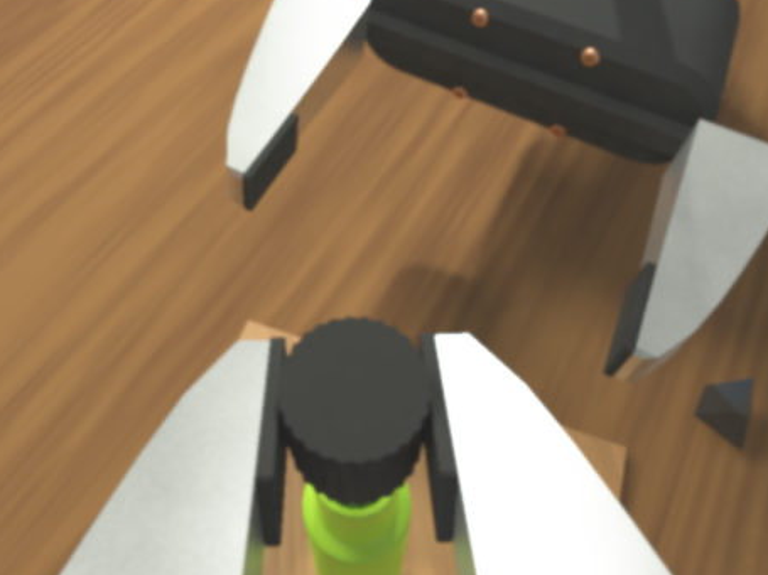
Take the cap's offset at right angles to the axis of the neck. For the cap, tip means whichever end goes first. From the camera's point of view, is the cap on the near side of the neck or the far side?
The near side.

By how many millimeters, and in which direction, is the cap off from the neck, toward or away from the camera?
1.1 mm toward the camera
